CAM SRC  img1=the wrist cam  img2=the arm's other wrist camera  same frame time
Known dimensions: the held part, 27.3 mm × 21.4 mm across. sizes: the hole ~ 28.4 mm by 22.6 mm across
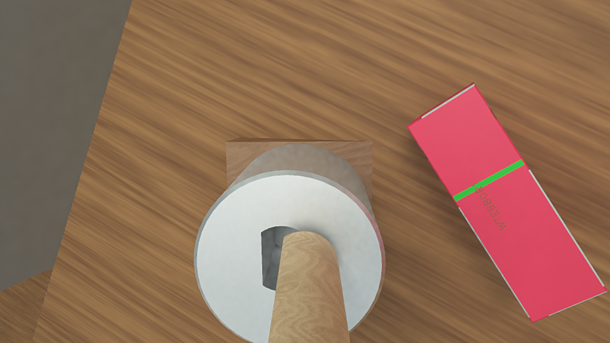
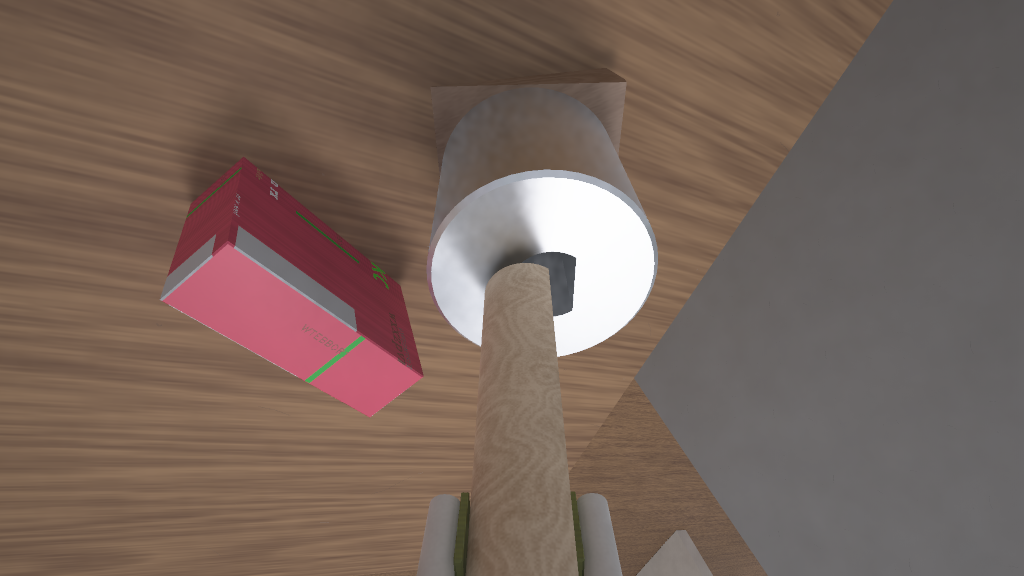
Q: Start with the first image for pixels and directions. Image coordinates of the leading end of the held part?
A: (303, 263)
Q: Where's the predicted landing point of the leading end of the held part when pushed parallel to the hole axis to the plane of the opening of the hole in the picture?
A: (304, 259)
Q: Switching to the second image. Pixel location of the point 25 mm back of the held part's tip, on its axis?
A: (526, 346)
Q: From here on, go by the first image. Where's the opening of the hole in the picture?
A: (282, 259)
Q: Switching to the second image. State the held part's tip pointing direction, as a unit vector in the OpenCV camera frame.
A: [0.00, -0.59, 0.80]
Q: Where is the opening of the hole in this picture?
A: (550, 285)
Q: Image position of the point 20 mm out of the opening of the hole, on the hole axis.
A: (556, 324)
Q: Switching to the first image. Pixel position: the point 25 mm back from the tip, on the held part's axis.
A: (303, 291)
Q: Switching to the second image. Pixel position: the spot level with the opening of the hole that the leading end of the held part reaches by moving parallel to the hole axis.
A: (523, 287)
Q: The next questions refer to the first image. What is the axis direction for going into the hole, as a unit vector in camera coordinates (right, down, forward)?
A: [0.04, -0.20, 0.98]
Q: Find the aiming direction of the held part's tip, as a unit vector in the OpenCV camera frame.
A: [0.01, -0.21, 0.98]
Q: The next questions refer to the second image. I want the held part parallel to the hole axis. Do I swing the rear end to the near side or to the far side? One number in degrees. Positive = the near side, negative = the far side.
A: -1
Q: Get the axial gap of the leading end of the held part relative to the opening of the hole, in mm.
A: 5.2
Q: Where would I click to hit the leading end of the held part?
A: (524, 296)
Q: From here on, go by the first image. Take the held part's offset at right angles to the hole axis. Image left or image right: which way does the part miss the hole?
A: Image right
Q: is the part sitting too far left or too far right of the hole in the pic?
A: too far right
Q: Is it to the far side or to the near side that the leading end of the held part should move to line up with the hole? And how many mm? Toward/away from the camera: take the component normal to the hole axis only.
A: 1.9 mm to the far side
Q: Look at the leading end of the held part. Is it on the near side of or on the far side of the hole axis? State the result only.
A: near side
